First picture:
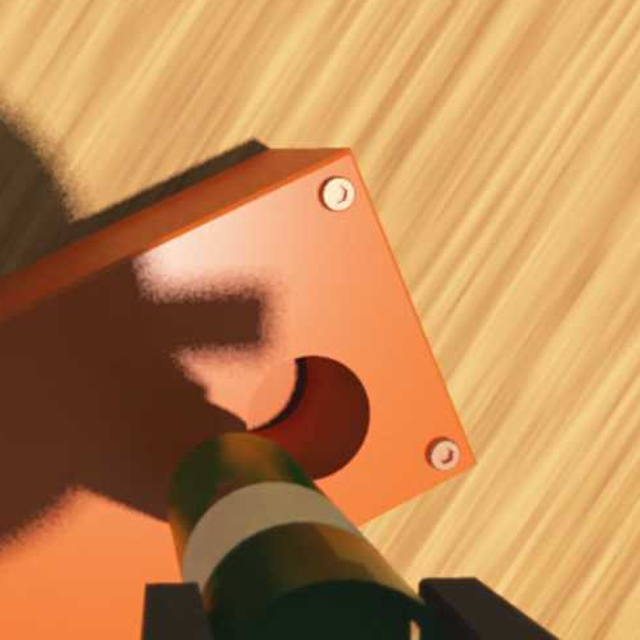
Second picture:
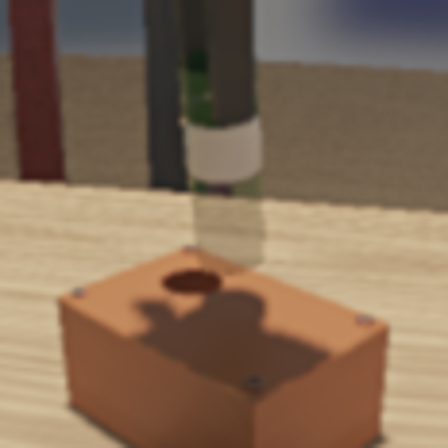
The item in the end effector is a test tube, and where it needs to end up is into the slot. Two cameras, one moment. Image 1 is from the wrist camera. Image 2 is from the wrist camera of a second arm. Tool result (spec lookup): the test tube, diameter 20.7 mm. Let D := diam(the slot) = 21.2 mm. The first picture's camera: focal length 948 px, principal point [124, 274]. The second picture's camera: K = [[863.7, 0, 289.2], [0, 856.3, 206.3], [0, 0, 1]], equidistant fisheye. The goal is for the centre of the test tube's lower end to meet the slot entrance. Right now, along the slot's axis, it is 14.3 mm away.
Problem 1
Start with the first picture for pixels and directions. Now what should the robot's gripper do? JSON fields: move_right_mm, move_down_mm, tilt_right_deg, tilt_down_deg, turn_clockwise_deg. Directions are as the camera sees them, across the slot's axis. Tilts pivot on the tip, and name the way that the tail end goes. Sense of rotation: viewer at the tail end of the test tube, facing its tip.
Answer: {"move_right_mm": 16.3, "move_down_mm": -7.6, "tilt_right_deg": 9, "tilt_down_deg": 7, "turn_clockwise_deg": 0}
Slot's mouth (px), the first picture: [309, 419]
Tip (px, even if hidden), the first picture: [236, 501]
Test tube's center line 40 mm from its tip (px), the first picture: [287, 598]
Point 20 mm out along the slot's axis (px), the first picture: [359, 457]
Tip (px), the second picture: [231, 257]
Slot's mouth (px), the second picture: [192, 281]
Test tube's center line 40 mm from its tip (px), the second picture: [223, 140]
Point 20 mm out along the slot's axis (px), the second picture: [190, 224]
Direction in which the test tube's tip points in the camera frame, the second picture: [0.02, 0.85, 0.52]
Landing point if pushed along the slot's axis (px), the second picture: [232, 298]
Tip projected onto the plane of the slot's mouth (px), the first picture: [211, 469]

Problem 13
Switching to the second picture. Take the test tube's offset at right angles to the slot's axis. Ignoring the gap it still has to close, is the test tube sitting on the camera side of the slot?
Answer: Yes

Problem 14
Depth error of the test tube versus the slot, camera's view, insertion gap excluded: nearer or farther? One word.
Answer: nearer

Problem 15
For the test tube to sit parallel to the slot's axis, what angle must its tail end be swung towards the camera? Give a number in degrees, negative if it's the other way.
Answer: -11
